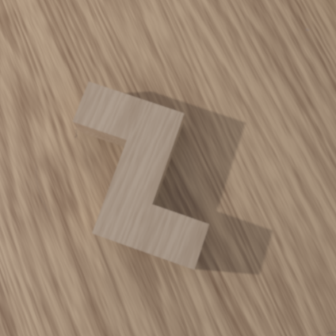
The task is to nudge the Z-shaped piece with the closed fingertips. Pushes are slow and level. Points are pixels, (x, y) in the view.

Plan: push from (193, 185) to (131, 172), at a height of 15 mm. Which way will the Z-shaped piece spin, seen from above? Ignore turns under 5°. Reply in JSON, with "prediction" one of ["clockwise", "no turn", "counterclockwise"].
{"prediction": "no turn"}
